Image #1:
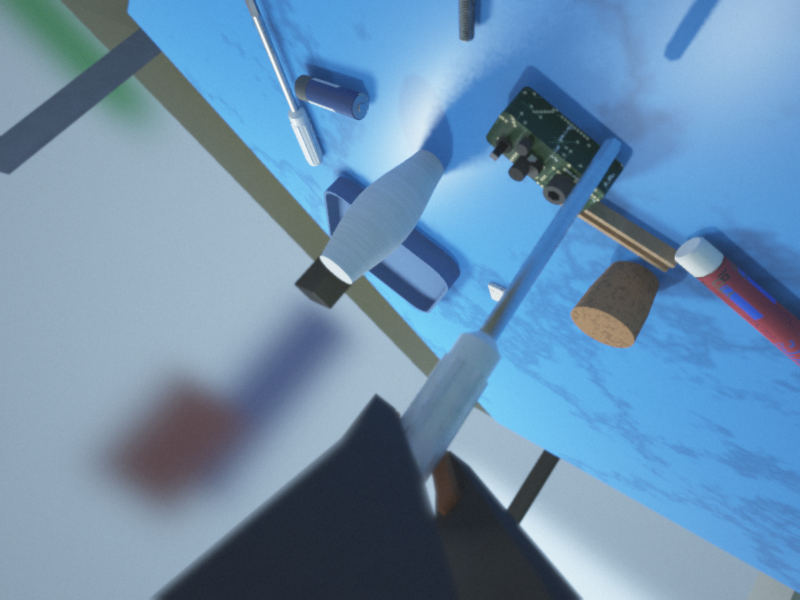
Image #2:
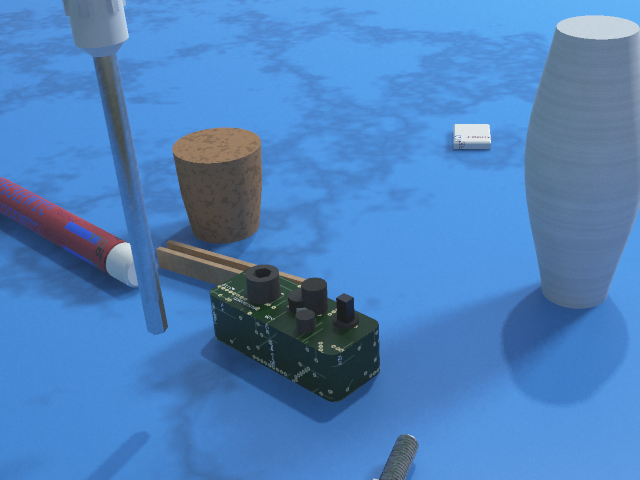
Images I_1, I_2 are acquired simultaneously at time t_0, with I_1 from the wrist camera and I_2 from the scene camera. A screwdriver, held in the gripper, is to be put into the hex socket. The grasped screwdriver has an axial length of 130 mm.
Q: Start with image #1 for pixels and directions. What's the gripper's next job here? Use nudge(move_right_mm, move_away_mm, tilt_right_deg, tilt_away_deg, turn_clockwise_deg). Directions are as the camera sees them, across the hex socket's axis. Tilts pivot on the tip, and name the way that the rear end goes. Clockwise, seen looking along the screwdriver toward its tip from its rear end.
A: nudge(-5.9, 38.7, -2, 0, 0)
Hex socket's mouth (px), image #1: (553,195)
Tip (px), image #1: (613,144)
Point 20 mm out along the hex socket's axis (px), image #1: (526,231)
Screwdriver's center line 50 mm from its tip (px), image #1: (534,265)
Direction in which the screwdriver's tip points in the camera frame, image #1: [0.58, -0.78, 0.25]
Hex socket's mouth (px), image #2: (262,273)
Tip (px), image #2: (158,330)
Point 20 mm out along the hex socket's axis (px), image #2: (256,212)
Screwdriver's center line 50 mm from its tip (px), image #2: (124,156)
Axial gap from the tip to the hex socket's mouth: 1.4 mm
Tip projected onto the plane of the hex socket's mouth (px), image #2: (158,334)
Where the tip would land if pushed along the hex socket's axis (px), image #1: (615,141)

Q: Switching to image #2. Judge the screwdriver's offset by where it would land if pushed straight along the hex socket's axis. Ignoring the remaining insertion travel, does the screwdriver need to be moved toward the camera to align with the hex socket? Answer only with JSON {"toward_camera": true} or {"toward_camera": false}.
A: {"toward_camera": false}
